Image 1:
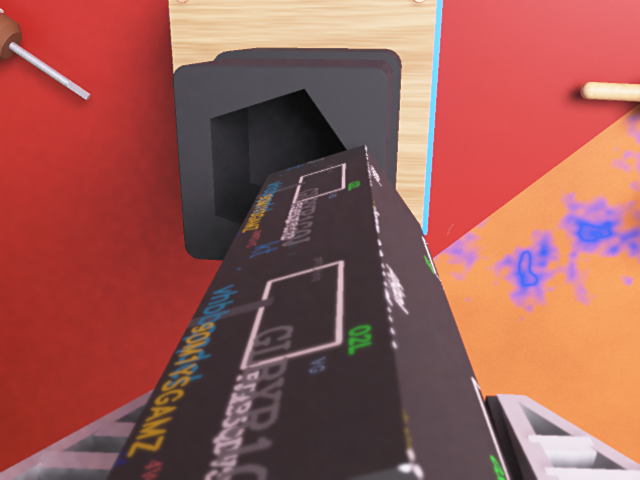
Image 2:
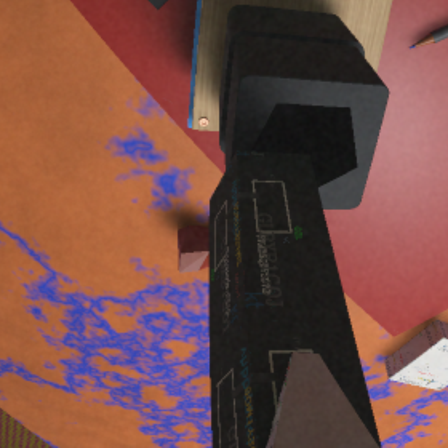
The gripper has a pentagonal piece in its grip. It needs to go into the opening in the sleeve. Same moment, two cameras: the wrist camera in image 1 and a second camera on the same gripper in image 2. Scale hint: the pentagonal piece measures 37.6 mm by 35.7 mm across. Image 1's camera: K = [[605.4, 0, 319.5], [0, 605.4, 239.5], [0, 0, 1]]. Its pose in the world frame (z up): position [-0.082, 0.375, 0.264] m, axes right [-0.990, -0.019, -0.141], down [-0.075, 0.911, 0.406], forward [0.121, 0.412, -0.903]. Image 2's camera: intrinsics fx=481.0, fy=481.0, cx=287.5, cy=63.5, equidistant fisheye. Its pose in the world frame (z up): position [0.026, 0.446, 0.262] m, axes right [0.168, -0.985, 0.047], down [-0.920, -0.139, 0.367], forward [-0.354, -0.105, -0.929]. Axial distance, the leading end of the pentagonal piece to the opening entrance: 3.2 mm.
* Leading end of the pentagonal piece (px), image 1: (336, 222)
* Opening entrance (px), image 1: (278, 170)
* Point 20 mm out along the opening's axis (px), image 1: (259, 191)
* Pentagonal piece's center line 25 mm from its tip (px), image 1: (334, 261)
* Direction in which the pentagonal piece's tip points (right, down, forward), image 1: [0.04, -0.33, 0.94]
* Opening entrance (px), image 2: (305, 149)
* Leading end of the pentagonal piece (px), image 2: (267, 190)
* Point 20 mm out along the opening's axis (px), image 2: (317, 185)
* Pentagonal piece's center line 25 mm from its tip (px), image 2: (274, 246)
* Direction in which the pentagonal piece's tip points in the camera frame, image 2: [-0.11, -0.46, 0.88]
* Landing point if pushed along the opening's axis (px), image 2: (266, 184)
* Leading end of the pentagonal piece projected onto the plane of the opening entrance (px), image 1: (338, 218)
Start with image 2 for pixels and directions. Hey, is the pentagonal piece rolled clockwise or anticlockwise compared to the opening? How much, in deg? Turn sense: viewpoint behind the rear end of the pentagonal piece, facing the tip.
0.0°
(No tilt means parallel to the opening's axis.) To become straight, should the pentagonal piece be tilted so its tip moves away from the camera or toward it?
It should be tilted so its tip moves away from the camera.
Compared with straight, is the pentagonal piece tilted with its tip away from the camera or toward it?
It's tilted with its tip toward the camera.
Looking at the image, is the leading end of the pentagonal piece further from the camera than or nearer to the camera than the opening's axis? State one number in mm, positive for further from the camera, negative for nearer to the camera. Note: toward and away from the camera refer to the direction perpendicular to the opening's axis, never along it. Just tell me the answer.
10.1
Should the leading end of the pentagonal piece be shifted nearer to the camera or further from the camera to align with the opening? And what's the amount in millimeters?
Nearer, 10.1 mm
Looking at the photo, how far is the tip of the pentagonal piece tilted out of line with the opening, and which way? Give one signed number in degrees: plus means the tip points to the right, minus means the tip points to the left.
2.1°
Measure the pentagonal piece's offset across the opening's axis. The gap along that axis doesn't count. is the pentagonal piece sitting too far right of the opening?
no
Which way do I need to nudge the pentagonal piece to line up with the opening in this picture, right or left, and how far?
Right, 15.5 mm
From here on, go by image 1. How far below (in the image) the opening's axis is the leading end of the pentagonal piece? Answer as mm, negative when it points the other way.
11.5
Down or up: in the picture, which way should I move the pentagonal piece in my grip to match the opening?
up
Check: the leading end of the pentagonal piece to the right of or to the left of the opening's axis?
Right
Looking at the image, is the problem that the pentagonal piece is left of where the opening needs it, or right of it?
It's right of it.
